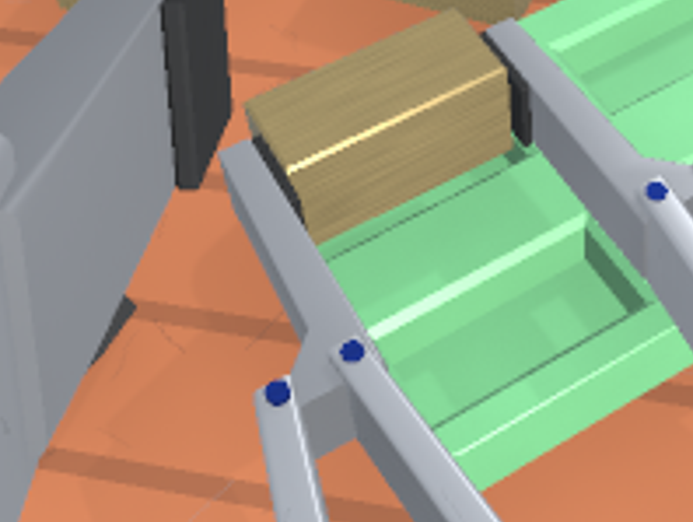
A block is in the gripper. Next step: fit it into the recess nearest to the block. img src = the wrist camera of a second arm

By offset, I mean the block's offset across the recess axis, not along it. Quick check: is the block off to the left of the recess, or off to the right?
It's off to the left.
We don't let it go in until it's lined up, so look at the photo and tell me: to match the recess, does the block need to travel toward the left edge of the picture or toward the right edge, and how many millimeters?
Toward the right edge, 3.4 mm
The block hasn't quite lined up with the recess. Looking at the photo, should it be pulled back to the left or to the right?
It should be pulled back to the right.
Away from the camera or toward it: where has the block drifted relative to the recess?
Toward it
